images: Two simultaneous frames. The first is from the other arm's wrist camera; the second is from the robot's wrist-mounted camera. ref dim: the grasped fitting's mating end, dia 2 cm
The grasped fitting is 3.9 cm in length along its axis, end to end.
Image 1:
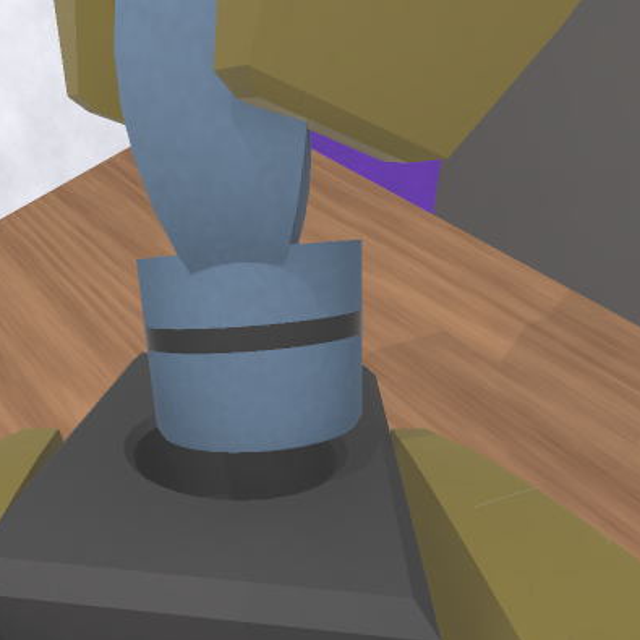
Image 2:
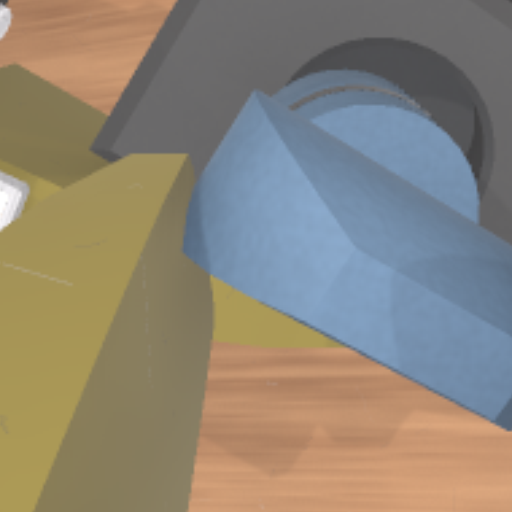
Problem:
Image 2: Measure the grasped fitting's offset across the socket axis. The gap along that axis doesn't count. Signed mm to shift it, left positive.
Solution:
-4.0 mm
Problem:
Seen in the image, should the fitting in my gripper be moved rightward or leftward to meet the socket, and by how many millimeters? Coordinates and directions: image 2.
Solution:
Rightward, 4.0 mm
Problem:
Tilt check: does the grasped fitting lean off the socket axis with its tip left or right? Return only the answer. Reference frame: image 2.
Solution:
left
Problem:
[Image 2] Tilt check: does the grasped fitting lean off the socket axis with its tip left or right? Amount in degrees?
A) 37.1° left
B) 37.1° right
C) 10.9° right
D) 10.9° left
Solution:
D
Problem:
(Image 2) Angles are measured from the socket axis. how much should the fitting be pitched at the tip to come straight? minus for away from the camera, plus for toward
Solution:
+1.9°
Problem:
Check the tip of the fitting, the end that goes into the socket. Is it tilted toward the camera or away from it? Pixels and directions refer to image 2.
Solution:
Away from it
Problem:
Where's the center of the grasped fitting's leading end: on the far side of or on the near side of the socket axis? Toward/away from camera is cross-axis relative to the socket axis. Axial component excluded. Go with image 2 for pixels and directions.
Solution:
far side
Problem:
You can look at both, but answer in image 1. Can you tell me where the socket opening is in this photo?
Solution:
(235, 442)
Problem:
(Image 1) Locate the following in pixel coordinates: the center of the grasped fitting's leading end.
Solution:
(258, 423)
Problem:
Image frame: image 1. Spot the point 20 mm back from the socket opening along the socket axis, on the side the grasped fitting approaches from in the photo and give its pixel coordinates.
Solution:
(241, 242)
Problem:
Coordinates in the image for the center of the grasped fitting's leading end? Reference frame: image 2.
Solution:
(339, 167)
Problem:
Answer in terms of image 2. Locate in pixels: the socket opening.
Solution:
(380, 152)
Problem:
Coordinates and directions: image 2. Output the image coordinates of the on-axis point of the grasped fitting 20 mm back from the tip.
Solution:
(375, 236)
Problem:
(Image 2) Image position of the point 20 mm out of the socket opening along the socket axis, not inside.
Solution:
(378, 220)
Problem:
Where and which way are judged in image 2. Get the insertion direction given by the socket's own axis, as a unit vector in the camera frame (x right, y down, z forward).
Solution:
[-0.01, -0.39, 0.92]
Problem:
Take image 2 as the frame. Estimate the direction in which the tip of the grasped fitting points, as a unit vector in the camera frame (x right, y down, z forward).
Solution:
[-0.21, -0.37, 0.90]
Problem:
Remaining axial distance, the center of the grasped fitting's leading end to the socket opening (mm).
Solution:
3.9 mm
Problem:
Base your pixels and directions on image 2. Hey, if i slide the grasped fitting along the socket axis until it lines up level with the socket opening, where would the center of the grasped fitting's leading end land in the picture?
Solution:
(340, 156)
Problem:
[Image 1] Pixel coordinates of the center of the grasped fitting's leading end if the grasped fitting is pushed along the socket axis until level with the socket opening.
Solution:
(257, 458)
